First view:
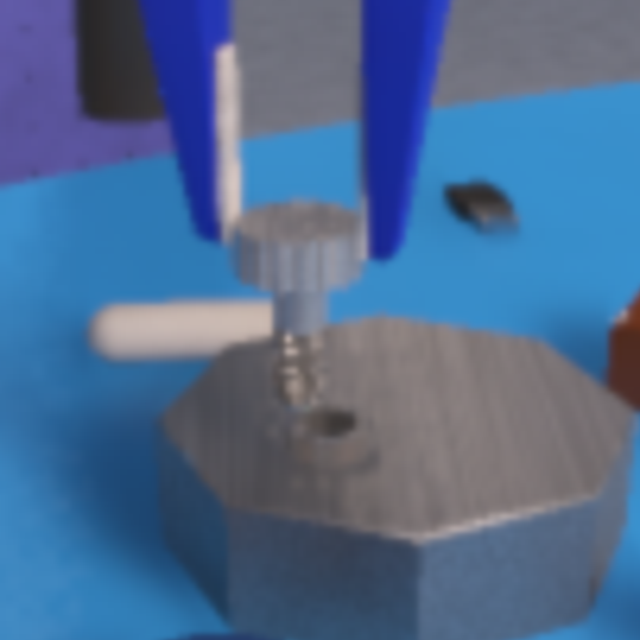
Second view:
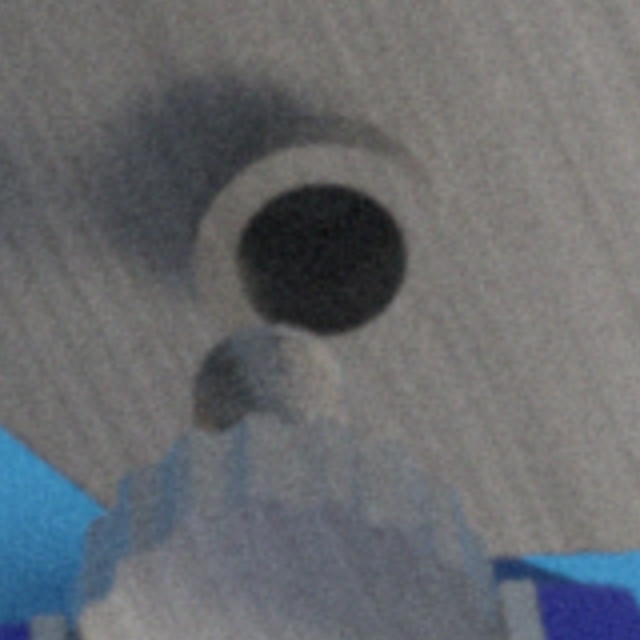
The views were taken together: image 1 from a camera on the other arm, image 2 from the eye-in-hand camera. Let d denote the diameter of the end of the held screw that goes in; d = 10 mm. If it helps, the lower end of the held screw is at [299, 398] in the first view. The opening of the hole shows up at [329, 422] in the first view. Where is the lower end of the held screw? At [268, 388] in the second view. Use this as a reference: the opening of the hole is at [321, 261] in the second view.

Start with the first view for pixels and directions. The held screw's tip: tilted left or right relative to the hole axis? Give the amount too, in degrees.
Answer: 0 deg
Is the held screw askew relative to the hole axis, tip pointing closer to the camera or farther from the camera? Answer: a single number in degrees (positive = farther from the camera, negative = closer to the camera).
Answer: -1
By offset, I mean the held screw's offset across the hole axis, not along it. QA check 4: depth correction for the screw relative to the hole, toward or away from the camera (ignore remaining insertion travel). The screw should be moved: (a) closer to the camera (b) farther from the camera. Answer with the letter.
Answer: b
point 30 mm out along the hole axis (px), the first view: [329, 279]
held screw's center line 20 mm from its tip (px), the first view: [298, 300]
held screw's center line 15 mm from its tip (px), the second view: [275, 501]
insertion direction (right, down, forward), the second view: [0.03, -0.41, 0.91]
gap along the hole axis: 7.1 mm
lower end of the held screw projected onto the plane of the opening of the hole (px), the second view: [263, 337]
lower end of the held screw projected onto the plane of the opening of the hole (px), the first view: [299, 431]
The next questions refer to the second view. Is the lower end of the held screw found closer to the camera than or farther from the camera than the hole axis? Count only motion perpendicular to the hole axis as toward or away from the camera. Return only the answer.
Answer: farther
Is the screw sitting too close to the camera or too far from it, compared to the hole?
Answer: Too far
